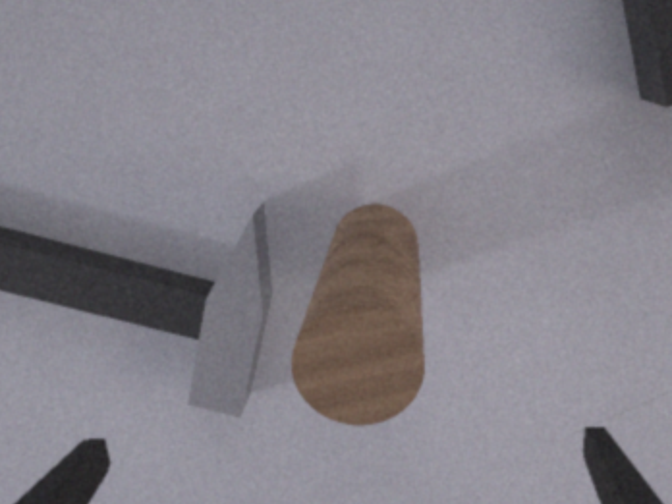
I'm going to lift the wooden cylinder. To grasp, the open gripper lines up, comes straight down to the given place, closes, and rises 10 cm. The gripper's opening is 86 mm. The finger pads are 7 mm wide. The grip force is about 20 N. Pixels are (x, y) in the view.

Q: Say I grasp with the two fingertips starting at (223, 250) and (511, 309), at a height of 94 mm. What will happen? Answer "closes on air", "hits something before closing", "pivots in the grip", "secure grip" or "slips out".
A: slips out
